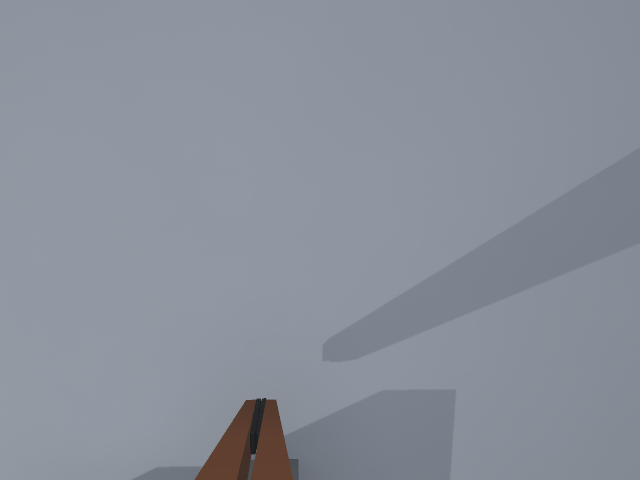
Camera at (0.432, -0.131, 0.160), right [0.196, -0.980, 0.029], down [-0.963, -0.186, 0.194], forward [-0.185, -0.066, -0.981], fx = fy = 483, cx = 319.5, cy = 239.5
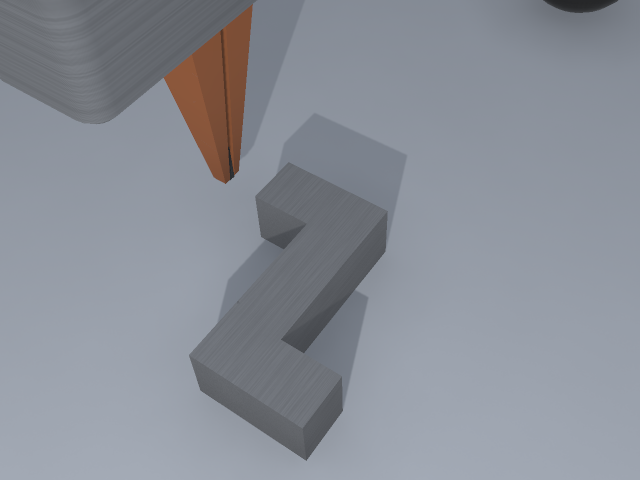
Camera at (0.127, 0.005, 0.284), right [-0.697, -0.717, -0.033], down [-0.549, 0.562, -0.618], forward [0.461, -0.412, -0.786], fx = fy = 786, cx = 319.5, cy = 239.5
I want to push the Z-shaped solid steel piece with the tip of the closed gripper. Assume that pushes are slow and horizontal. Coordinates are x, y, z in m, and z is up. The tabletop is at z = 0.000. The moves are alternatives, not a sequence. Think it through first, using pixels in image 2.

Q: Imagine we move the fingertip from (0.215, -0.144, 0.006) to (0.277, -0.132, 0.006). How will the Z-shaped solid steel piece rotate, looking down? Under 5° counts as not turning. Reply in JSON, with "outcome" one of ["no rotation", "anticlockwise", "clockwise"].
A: Center of mass: (296, 298)
Path: (453, 336) to (326, 267)
Looking along the push, its line passes 0.025 m right of the center of mass.
Pushing on the right turns it counterclockwise.
Answer: {"outcome": "anticlockwise"}

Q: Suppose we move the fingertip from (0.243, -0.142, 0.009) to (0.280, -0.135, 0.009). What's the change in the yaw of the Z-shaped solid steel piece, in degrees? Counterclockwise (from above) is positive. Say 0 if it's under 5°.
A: Center of mass: (296, 298)
Path: (399, 295) to (325, 256)
Looking along the push, its line passes 0.028 m right of the center of mass.
Pushing on the right turns it counterclockwise.
Answer: 20

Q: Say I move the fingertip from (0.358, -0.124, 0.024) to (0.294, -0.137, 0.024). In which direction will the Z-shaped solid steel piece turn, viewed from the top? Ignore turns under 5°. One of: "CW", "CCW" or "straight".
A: Center of mass: (296, 298)
Path: (190, 155) to (305, 214)
Looking along the push, its line passes 0.032 m left of the center of mass.
Pushing on the left turns it clockwise.
Answer: CW
